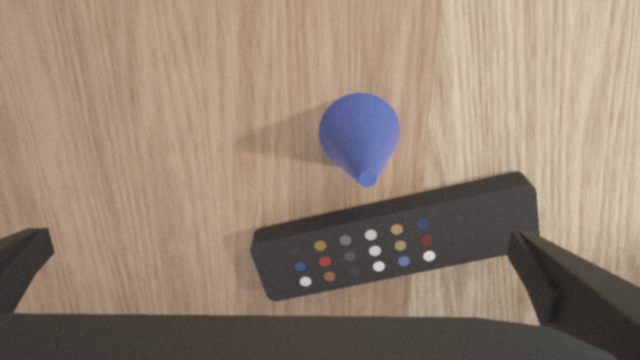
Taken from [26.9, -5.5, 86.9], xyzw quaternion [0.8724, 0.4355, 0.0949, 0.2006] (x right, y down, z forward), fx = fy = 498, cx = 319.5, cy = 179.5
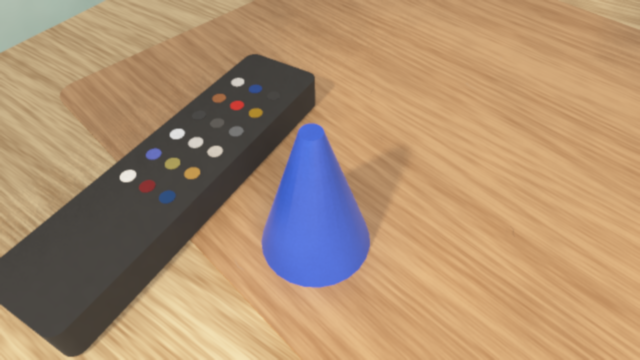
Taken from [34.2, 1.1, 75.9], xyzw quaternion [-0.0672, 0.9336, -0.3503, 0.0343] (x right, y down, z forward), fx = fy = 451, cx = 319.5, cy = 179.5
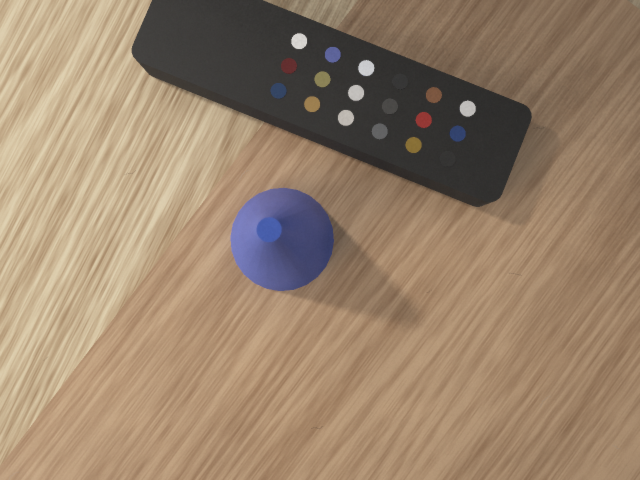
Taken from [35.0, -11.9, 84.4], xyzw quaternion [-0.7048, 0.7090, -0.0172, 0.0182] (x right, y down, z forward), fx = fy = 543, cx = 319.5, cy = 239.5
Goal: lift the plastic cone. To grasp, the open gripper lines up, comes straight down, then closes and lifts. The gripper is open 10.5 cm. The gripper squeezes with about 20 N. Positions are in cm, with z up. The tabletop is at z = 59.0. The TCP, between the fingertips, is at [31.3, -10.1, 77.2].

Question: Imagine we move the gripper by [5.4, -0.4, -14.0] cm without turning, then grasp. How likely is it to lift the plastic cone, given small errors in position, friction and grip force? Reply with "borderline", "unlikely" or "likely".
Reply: borderline

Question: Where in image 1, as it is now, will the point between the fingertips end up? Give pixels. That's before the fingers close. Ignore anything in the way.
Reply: [360, 169]
